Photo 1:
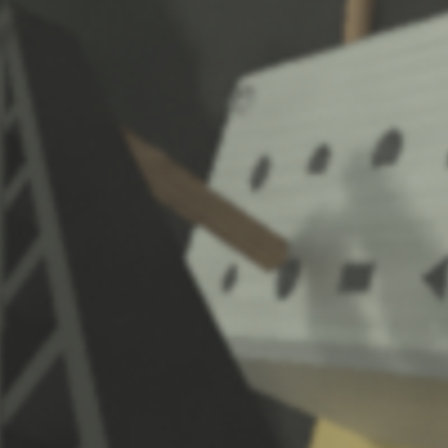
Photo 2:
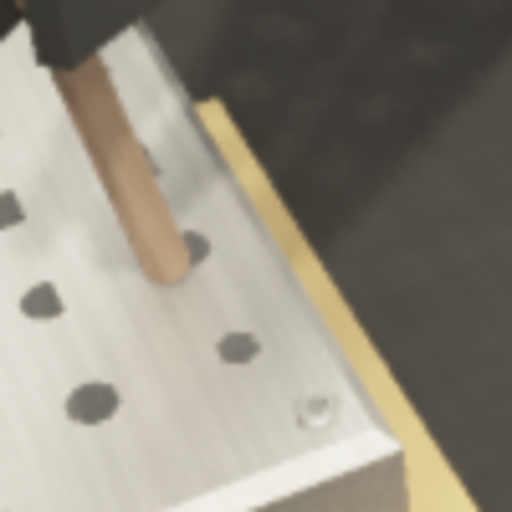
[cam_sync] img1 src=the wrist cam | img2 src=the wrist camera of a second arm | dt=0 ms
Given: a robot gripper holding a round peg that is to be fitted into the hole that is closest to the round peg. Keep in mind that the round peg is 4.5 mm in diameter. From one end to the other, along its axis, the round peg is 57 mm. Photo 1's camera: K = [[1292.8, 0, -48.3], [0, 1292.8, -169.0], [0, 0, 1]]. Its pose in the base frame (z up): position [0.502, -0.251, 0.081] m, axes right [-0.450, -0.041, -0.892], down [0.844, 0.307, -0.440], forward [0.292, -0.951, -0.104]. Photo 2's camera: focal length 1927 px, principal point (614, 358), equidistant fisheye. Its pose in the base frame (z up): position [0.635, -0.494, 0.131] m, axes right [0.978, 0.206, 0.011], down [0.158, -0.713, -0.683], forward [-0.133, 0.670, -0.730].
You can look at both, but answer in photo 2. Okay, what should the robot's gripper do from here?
Swing the round peg's rear end 9 deg to the right and 4 deg further from the camera, pivoting on its leading end. Shift the round peg 1.7 mm to the right and 2.6 mm further from the camera. Then push it straight in.
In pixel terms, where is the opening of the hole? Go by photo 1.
(287, 278)
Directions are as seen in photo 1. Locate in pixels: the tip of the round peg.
(279, 258)
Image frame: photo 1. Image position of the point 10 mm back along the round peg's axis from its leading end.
(209, 209)
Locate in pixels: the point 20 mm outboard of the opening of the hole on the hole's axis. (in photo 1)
(133, 206)
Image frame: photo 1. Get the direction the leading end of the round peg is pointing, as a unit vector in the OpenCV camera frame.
[0.82, 0.57, 0.01]
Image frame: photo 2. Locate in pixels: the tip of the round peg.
(169, 268)
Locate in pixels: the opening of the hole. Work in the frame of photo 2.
(184, 250)
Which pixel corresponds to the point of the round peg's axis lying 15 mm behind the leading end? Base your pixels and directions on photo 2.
(118, 159)
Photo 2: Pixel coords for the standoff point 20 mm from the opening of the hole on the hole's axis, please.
(151, 83)
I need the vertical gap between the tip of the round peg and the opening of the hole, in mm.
0.4 mm
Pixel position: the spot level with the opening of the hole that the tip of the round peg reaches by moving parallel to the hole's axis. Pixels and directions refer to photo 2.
(169, 272)
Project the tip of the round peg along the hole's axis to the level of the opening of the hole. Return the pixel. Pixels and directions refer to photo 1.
(283, 259)
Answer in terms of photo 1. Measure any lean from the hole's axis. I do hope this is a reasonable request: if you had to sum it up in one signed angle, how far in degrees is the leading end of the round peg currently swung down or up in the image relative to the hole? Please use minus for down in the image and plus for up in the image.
-9°
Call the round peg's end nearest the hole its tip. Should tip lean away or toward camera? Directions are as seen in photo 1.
away
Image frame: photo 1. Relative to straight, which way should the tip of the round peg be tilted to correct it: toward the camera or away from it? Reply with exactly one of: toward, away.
away
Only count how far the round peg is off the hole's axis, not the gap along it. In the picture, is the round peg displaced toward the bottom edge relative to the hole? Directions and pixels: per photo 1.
No
